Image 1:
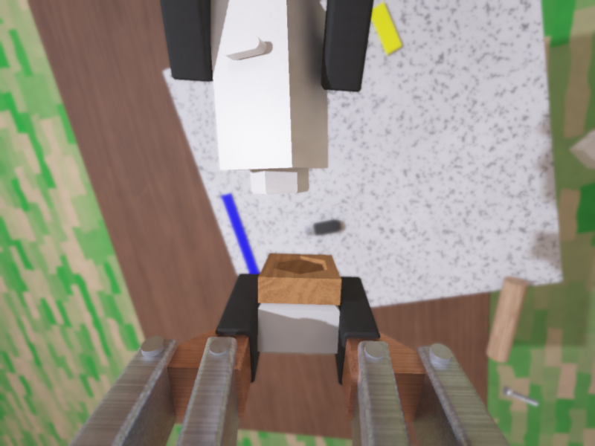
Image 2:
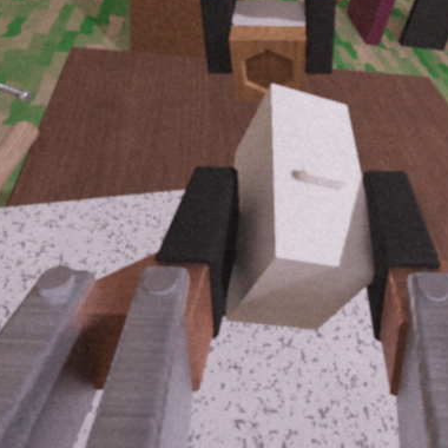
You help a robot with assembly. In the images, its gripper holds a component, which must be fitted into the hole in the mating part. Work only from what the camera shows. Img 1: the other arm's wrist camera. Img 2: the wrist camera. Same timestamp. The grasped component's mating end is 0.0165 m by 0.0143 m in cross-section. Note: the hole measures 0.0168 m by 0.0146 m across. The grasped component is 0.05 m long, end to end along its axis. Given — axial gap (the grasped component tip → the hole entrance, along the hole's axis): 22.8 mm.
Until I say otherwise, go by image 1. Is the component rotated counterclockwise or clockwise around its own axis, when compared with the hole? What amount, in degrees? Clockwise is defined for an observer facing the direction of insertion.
clockwise, 23°
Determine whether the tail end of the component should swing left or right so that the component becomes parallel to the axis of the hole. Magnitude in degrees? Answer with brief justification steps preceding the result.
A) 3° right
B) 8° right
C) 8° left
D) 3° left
Tip at (280, 192)
30 mm back along its center line: (276, 79)
If it were straight, that would be at (282, 80)
The difference has a component of 6.5 px left
At about 3.74 px/mm, that's 6.5 / 3.74 = 1.7 mm
Its tail end leans asin(1.7 / 30) = 3° that way, so its tip points right
Answer: A
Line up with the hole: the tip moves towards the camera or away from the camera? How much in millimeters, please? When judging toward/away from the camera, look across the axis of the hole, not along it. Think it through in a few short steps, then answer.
Image 1: tip at (280, 192), hole at (300, 264)
Image 2: tip at (287, 112), hole at (268, 72)
Let g be the gap along the axis, d the offset away from image 1's camera, and s the offset to the right in image 1
s ≈ -6.4 mm
In image 1 it looks 20.2 mm out along the axis: 0.95 g + 0.3 d + 0.01 s = 20.2
In image 2 it looks 10.3 mm out along the axis: 0.65 g + 0.76 d + 0.09 s = 10.3
Solving: g = 23.0 mm, d = -5.4 mm
Answer: away, 5.4 mm
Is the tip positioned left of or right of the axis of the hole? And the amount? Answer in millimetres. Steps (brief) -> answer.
Tip at (280, 192), hole at (300, 264)
Gap along the axis ≈ 22.8 mm
Pushed straight in, it lands at (279, 268)
Its miss has a component of 20.9 px left
Scale that way ≈ 3.25 px/mm
Offset = 20.9 / 3.25 = 6.4 mm
Answer: left, 6.4 mm
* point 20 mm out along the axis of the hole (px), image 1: (302, 201)
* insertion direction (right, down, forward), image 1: [-0.03, 0.99, 0.16]
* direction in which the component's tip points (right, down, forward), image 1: [0.03, 0.98, 0.17]
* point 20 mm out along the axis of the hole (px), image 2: (265, 118)
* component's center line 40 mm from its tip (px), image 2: (296, 249)
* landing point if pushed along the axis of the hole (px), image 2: (288, 59)
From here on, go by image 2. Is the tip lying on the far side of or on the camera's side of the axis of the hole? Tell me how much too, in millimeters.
camera's side, 5.6 mm
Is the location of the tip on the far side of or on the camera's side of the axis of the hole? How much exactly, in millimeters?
camera's side, 5.6 mm
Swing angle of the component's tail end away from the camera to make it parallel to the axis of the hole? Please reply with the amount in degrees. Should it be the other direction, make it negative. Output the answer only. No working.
1
